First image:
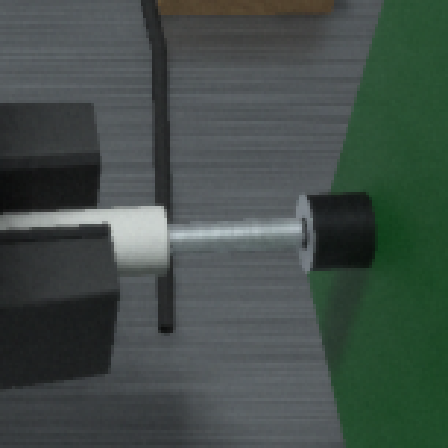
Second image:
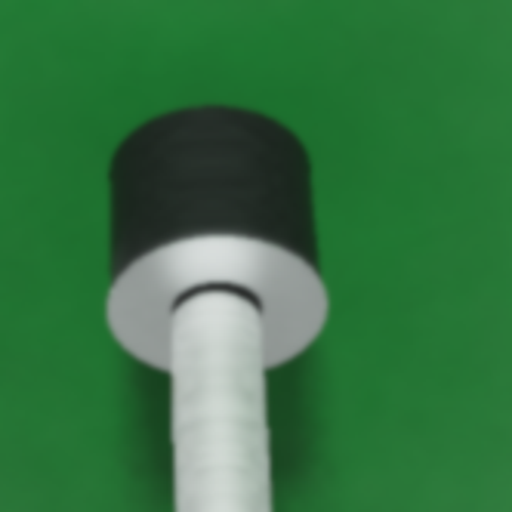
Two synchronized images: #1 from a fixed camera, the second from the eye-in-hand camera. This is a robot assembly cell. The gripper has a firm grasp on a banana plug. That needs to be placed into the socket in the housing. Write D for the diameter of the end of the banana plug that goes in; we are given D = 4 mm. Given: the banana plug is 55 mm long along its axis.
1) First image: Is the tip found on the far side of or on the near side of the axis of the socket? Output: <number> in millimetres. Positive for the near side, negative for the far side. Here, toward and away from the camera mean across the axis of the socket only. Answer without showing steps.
0

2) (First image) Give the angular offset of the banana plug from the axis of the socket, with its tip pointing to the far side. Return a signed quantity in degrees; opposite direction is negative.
0

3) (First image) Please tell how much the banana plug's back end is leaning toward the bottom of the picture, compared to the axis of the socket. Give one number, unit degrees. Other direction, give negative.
0
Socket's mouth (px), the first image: (304, 233)
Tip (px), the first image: (303, 232)
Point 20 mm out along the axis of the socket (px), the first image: (149, 243)
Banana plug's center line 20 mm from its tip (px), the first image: (147, 241)
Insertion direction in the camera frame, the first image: [1.00, -0.06, 0.04]
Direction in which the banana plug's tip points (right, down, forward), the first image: [1.00, -0.05, 0.03]
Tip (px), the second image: (215, 311)
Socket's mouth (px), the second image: (217, 308)
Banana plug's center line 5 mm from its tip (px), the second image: (219, 406)
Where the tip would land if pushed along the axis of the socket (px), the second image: (215, 308)
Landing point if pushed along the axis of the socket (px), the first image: (304, 232)
